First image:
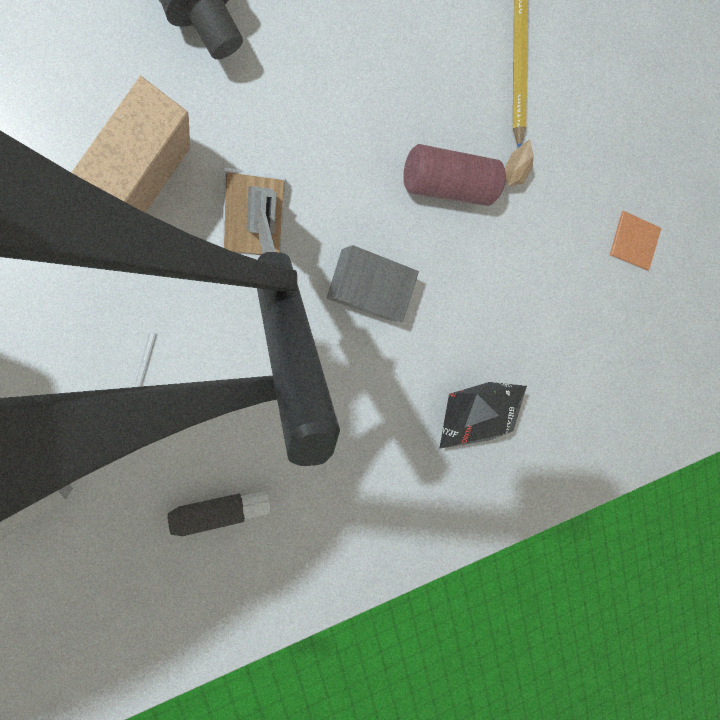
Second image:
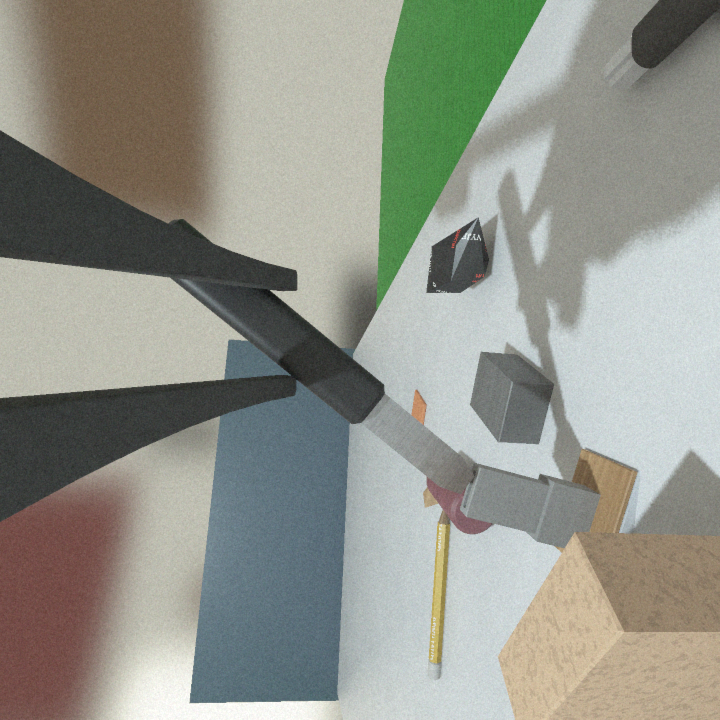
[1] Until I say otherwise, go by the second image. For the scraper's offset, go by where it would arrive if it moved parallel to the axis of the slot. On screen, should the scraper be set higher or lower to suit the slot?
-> lower
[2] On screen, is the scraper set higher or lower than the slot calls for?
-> higher
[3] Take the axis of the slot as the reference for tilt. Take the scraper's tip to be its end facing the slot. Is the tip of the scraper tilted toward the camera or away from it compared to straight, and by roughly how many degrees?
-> Away from the camera, 4°
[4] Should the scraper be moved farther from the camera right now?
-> Yes
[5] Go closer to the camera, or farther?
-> Farther.
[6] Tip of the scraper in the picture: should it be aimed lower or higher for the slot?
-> higher
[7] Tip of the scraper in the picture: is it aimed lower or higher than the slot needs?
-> lower
